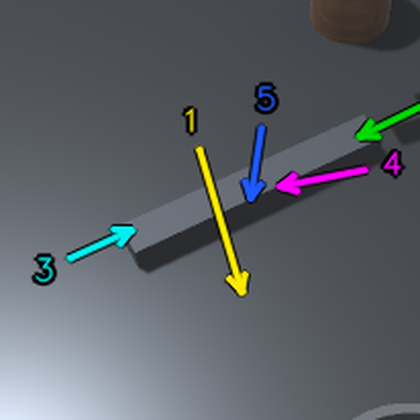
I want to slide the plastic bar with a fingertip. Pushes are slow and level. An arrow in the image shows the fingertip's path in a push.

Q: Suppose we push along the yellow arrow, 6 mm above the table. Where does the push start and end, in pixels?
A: From (199, 149) to (241, 291)

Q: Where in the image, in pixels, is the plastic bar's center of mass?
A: (255, 188)

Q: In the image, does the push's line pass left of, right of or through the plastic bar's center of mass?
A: Left of it

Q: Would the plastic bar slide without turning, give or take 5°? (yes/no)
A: no
